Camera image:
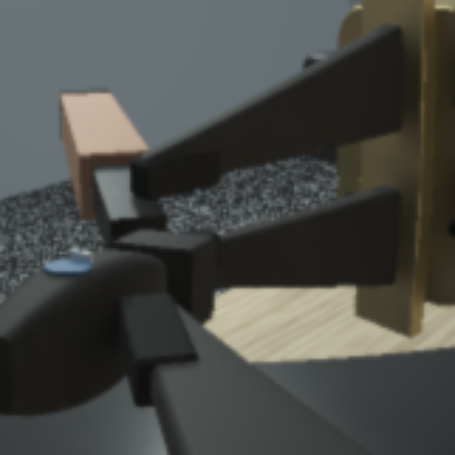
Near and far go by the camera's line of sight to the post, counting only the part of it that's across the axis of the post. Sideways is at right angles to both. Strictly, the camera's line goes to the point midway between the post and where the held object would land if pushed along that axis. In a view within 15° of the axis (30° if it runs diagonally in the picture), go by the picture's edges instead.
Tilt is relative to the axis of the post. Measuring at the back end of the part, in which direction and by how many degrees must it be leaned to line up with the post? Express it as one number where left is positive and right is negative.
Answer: -29°
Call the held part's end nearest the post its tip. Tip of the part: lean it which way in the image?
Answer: Left
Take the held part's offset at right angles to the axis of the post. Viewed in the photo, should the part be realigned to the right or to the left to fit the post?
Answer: Left
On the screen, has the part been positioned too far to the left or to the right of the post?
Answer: It has been positioned too far to the right.
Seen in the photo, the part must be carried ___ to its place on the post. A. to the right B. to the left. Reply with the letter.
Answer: B
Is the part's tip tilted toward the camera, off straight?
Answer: No.
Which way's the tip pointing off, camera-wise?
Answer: Away from the camera.
